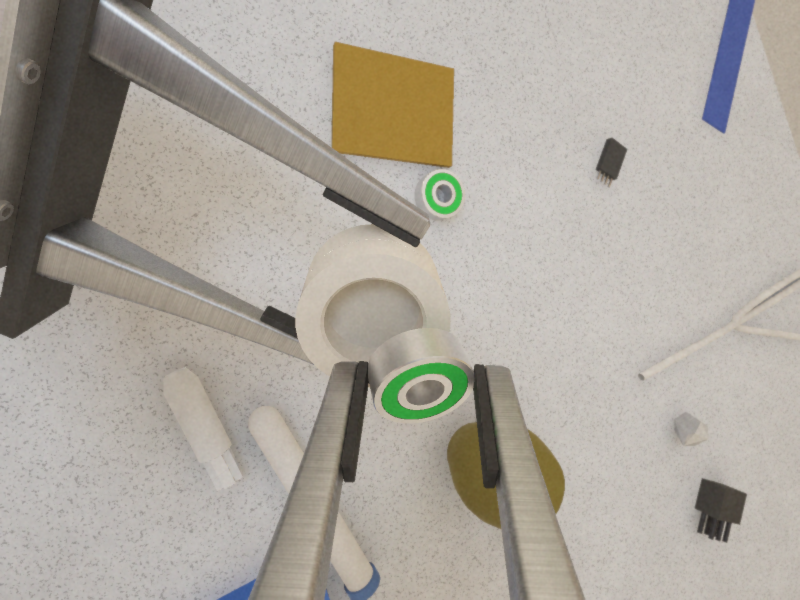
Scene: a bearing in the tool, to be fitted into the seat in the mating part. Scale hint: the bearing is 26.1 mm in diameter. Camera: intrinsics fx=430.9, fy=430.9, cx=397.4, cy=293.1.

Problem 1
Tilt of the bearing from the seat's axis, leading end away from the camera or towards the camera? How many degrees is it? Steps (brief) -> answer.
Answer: Leading end at (416, 363)
10 mm back along its center line: (425, 394)
If it were straight, that would be at (419, 388)
The difference has a component of 8.0 px away from the camera
At about 3.23 px/mm, that's 8.0 / 3.23 = 2.5 mm
Its tail end leans asin(2.5 / 10) = 14° that way, so its leading end points towards the camera
So: 14 deg towards
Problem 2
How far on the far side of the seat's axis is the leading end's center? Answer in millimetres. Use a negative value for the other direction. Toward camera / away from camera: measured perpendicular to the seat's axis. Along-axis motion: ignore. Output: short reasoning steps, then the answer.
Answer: Leading end at (416, 363), seat at (373, 326)
Gap along the axis ≈ 6.0 mm
Pushed straight in, it lands at (413, 350)
Its miss has a component of 28.3 px away from the camera
Scale that way ≈ 3.13 px/mm
Offset = 28.3 / 3.13 = 9.0 mm
So: 9.0
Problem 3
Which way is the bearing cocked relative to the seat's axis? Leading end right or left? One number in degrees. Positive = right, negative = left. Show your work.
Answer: Leading end at (416, 363)
10 mm back along its center line: (425, 394)
If it were straight, that would be at (419, 388)
The difference has a component of 5.6 px right
At about 4.09 px/mm, that's 5.6 / 4.09 = 1.4 mm
Its tail end leans asin(1.4 / 10) = 8° that way, so its leading end points left
So: -8
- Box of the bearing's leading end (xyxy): [367, 328, 463, 394]
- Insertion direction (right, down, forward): [-0.06, -0.45, 0.89]
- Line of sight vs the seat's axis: 31 deg
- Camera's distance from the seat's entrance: 11.5 cm
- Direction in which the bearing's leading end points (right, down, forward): [-0.21, -0.64, 0.74]
